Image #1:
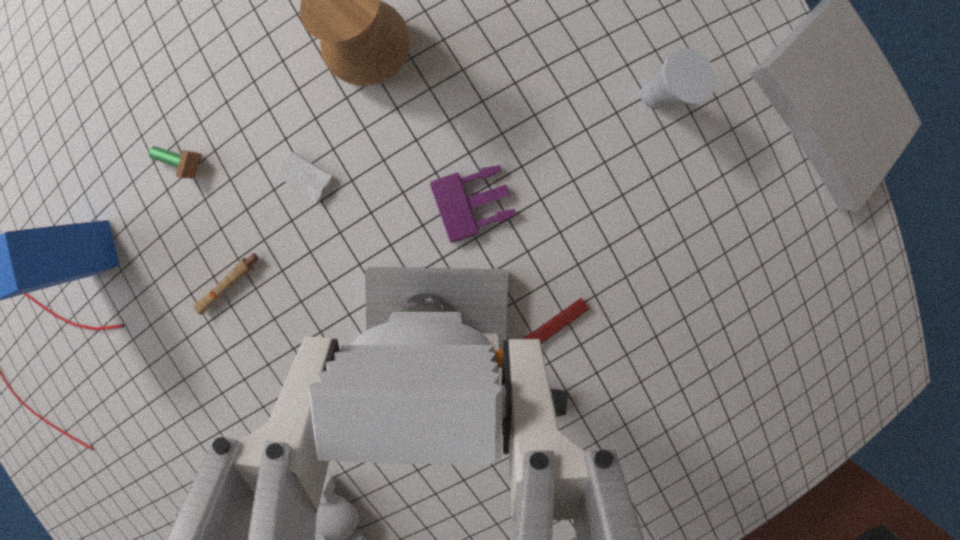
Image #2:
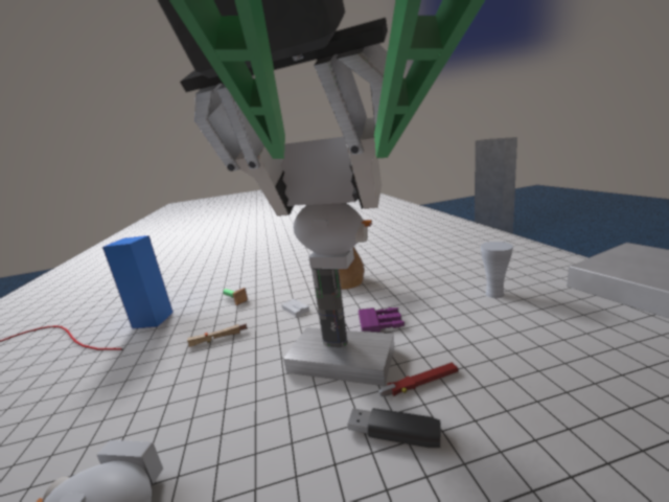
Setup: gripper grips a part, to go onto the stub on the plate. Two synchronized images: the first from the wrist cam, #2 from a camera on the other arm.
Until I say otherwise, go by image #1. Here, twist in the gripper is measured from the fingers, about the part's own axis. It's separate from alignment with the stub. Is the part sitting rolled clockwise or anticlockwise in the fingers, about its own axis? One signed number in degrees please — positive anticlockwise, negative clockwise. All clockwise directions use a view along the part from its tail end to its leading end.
0

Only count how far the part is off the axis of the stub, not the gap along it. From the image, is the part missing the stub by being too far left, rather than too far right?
No

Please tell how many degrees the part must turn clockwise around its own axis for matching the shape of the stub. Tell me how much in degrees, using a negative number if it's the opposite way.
1

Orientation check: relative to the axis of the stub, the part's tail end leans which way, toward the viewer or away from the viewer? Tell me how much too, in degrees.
0°

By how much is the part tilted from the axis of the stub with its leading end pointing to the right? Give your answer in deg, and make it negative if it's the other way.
-1

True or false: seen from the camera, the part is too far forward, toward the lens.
True

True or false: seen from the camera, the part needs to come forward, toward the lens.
False

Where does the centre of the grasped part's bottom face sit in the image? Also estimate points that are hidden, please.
(426, 336)

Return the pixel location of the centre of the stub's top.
(413, 338)

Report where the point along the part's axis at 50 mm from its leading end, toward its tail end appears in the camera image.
(415, 382)

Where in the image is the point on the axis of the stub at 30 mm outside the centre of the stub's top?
(403, 362)

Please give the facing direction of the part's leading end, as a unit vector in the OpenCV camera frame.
[-0.03, -0.14, 0.99]

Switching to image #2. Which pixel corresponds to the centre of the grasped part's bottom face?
(332, 263)

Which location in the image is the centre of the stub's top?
(324, 266)

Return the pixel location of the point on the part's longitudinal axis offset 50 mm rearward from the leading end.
(323, 192)

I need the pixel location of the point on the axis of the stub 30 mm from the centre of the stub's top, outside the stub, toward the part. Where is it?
(318, 225)

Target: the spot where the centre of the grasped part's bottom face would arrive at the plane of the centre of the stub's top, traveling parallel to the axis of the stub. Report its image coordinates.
(332, 265)

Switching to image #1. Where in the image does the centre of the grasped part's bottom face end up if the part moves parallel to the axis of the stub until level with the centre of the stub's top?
(427, 335)

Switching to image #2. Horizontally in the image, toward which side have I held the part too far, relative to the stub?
The right.
